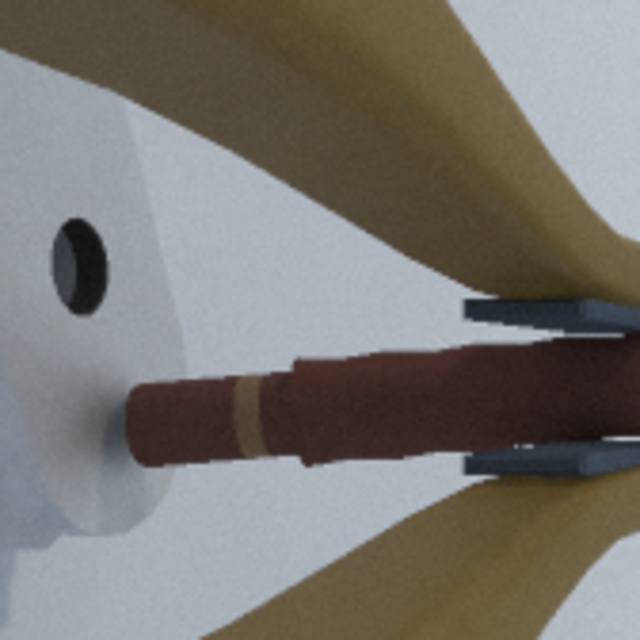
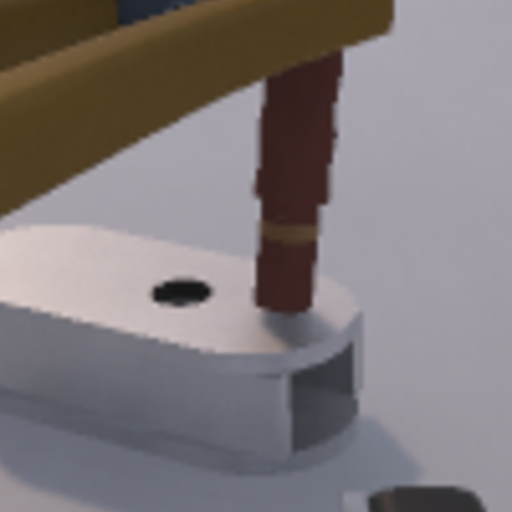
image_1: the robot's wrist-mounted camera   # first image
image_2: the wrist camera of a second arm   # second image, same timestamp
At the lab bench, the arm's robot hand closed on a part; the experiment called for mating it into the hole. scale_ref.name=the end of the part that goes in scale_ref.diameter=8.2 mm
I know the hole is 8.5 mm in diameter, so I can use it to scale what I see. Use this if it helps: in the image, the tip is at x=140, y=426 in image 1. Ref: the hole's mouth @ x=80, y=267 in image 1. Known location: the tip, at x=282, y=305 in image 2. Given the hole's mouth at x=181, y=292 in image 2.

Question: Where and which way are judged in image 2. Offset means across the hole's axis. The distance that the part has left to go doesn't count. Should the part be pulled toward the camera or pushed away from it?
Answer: pushed
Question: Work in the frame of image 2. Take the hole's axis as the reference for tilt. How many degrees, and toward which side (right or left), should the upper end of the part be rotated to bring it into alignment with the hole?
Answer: 7° to the left
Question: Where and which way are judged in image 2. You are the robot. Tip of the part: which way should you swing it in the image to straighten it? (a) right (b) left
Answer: a
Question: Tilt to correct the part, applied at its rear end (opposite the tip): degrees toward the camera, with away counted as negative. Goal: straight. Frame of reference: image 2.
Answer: 9°
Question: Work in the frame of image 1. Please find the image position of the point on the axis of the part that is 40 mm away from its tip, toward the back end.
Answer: x=554, y=391
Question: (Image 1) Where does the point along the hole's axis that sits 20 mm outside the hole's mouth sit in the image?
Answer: x=288, y=260
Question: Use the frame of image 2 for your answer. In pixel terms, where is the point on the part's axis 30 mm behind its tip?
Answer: x=300, y=93
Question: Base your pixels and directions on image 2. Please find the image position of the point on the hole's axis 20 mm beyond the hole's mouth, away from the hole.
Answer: x=174, y=163
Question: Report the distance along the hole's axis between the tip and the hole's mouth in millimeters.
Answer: 1.3 mm
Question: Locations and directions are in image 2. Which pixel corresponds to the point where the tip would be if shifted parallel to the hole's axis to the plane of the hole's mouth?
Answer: x=283, y=313
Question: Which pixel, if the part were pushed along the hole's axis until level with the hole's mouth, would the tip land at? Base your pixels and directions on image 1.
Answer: x=127, y=426
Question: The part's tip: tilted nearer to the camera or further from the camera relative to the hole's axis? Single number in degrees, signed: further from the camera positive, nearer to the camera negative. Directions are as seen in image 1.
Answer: -10
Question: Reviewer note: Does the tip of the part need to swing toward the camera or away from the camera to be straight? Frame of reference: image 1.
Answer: The tip needs to swing 10° away from the camera.
